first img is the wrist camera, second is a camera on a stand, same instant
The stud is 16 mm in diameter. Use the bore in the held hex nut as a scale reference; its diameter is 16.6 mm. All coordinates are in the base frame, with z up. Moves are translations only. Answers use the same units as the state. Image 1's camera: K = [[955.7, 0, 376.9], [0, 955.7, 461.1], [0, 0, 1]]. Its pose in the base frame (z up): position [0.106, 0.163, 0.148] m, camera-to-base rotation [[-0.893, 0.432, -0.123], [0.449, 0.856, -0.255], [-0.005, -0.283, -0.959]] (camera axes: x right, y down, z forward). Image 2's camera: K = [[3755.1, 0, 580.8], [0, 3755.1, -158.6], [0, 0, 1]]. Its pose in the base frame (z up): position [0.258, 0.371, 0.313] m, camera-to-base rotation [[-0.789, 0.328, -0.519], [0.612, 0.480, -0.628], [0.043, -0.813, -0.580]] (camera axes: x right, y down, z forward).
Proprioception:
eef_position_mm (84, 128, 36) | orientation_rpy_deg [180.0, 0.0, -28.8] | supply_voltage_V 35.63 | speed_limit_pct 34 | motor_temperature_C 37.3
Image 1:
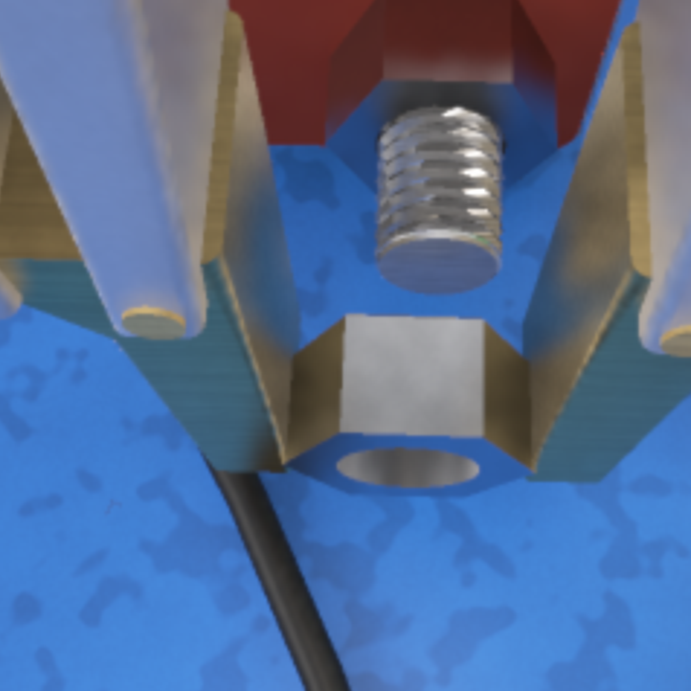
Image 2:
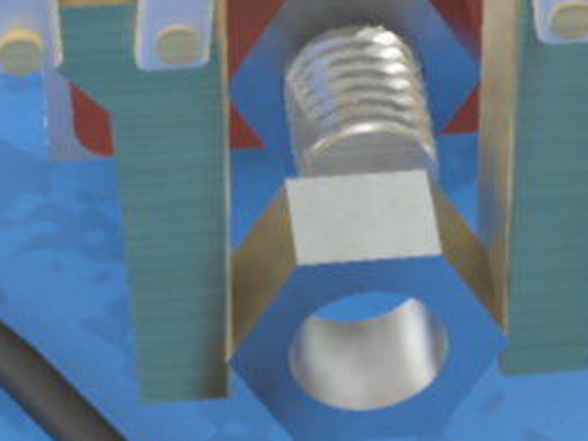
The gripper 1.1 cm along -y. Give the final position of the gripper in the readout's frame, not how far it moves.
(84, 117, 36)
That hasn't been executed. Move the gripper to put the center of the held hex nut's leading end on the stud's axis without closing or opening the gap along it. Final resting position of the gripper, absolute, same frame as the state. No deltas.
(81, 129, 37)
